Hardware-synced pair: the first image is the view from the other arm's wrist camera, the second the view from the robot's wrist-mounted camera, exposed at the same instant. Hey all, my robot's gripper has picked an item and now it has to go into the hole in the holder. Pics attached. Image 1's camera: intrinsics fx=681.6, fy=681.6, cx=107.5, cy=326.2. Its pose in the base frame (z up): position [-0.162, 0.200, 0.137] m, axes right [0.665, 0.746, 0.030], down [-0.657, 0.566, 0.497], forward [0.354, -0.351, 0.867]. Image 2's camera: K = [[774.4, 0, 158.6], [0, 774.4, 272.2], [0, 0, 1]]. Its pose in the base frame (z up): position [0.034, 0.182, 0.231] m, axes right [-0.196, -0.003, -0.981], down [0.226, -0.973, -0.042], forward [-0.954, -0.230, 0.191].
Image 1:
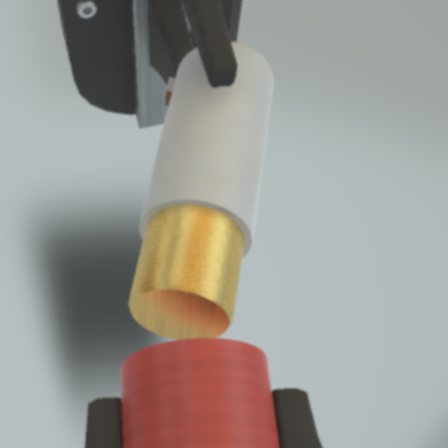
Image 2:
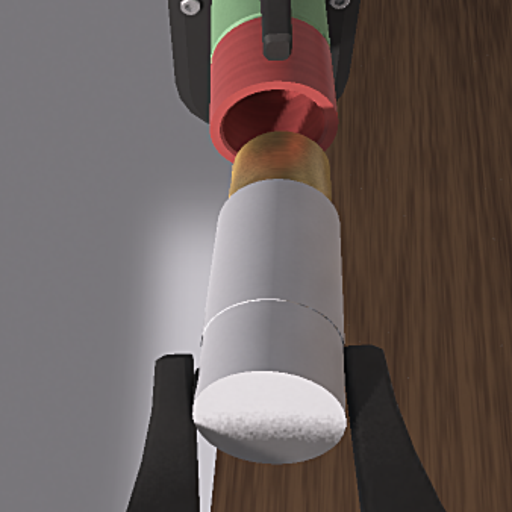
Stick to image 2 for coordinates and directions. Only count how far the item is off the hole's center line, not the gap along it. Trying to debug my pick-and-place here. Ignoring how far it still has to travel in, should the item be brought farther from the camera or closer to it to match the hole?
Closer
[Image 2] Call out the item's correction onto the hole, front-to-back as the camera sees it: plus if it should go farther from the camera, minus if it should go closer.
-1.7 mm
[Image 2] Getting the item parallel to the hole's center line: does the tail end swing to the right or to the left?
Right
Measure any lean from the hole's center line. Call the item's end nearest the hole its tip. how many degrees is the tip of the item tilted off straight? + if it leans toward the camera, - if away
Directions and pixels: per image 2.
-13.9°
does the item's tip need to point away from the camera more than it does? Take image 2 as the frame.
no
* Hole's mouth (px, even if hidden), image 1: (193, 366)
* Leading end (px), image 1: (179, 316)
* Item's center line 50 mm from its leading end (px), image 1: (219, 106)
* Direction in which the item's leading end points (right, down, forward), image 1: [-0.21, 0.86, -0.46]
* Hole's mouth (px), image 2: (273, 129)
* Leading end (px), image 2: (280, 170)
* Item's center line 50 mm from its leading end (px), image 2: (270, 379)
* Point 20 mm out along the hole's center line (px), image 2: (277, 212)
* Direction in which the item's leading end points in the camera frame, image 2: [0.14, -0.68, 0.72]
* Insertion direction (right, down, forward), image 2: [0.05, -0.83, 0.55]
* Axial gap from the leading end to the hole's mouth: 8.8 mm
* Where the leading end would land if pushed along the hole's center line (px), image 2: (279, 135)
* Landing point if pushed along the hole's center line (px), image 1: (183, 364)
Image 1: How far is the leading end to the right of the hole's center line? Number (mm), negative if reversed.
-1.6
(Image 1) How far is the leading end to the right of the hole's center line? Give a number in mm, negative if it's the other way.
-1.6
